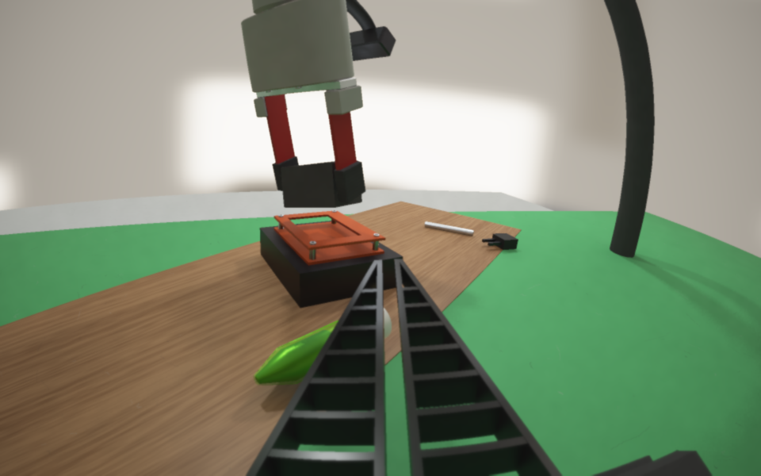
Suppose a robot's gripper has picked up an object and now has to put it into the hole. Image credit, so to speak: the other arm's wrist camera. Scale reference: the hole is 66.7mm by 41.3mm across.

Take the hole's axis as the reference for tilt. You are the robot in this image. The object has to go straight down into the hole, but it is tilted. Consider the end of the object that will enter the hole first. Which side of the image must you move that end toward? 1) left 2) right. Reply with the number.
1
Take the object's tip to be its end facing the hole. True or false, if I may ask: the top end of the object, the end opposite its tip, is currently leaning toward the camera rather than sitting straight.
False
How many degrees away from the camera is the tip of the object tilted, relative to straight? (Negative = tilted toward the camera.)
-9°
